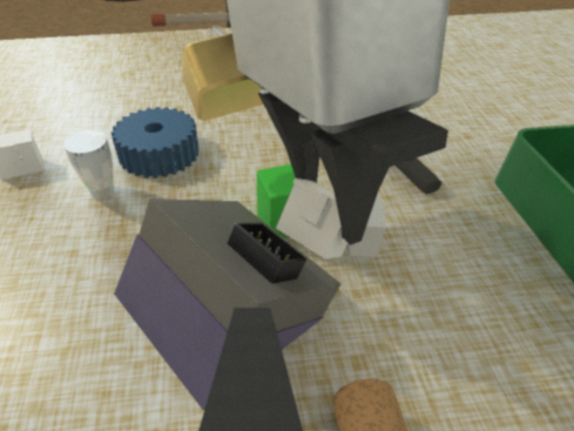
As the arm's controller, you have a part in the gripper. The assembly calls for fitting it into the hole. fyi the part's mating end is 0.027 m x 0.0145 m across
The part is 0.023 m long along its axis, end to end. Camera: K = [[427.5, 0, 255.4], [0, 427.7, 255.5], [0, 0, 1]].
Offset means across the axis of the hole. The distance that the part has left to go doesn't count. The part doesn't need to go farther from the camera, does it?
No, it doesn't.

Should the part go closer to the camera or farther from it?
Closer

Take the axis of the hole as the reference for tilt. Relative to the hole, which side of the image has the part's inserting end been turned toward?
Right

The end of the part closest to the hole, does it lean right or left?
It leans right.

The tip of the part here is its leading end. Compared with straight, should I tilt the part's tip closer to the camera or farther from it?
Farther from the camera.

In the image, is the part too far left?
No

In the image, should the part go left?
Yes
